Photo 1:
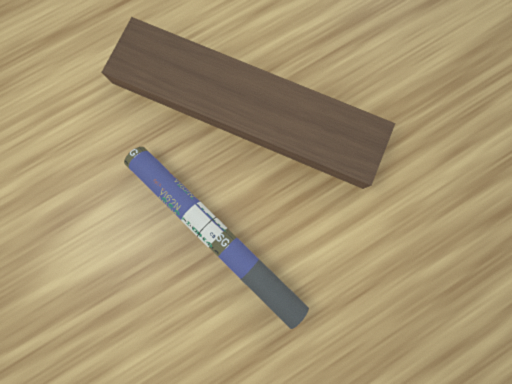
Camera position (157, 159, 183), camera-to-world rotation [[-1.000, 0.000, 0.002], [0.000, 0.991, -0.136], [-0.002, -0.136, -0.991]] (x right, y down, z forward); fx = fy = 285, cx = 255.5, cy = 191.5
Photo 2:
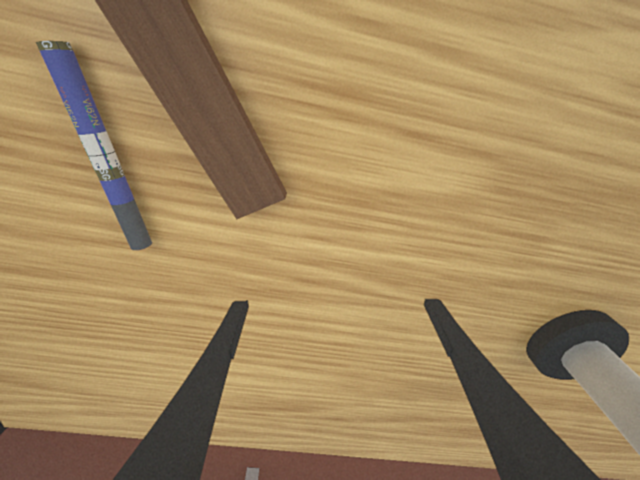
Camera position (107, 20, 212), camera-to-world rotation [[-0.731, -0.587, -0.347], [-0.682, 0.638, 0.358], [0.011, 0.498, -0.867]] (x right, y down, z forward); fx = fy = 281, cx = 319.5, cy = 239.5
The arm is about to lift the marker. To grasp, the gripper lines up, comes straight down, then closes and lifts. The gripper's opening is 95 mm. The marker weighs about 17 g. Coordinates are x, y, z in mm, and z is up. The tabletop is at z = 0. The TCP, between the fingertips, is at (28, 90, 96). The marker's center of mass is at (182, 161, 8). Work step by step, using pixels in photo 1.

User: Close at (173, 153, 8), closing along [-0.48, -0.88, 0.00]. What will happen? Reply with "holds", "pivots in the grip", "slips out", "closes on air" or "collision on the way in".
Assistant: Open fingertips: (191, 291) and (267, 153)
Their height above the table: 8 mm
Way in: a finger hits the bar at (268, 142).
Answer: collision on the way in
